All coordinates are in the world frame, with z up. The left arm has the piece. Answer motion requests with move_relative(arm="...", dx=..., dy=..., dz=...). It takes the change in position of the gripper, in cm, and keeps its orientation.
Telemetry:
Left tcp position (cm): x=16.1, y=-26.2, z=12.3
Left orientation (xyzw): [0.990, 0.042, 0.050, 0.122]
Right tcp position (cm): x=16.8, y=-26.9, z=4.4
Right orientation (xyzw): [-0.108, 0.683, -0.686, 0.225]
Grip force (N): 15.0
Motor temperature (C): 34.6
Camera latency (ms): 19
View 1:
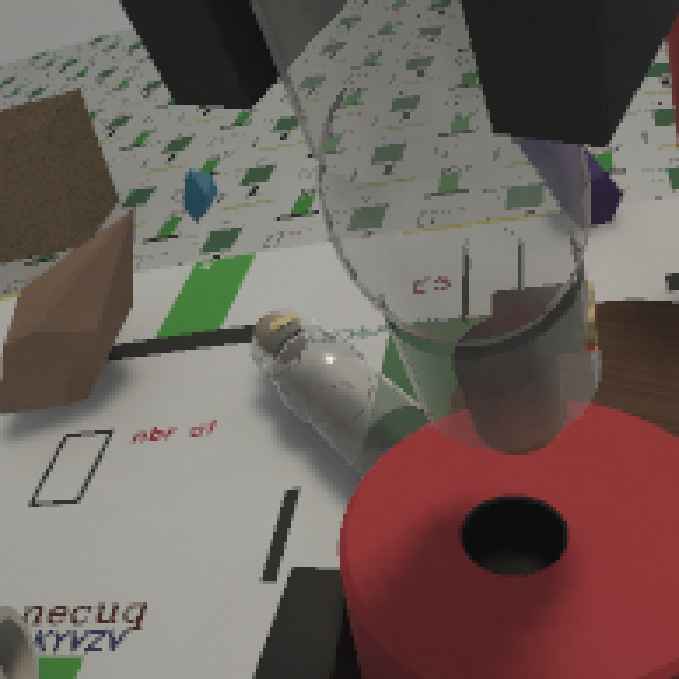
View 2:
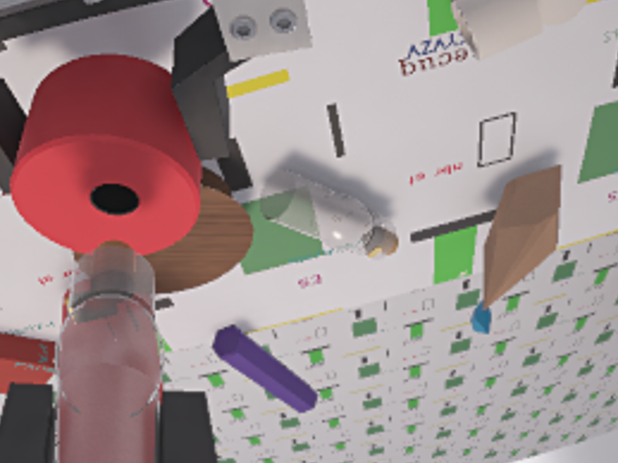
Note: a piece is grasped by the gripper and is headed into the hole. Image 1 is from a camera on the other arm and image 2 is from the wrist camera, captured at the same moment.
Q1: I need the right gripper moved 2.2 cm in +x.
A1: move_relative(arm="right", dx=2.2, dy=0.0, dz=0.0)
